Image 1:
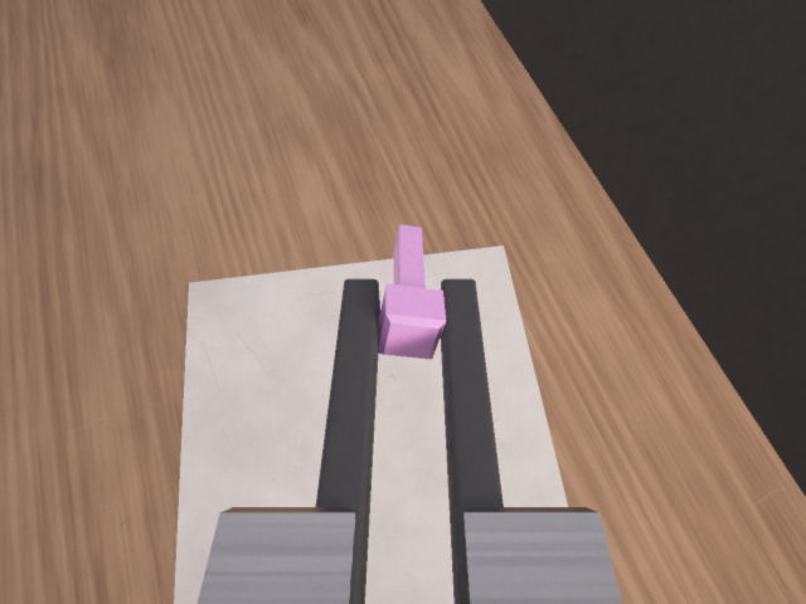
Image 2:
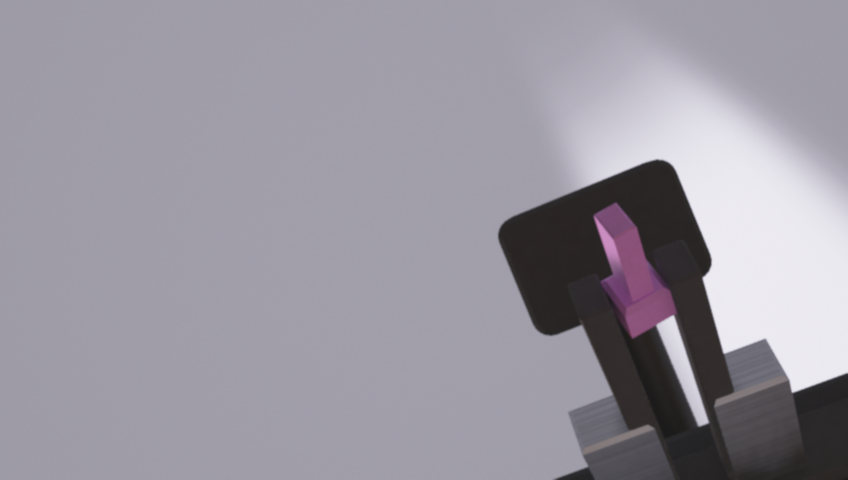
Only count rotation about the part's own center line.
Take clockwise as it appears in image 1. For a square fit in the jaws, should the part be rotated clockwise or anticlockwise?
anticlockwise
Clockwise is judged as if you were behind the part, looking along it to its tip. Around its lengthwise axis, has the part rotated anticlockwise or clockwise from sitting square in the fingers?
clockwise
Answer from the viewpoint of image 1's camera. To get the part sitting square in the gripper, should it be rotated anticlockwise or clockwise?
anticlockwise
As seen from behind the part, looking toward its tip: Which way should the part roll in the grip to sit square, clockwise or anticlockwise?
anticlockwise
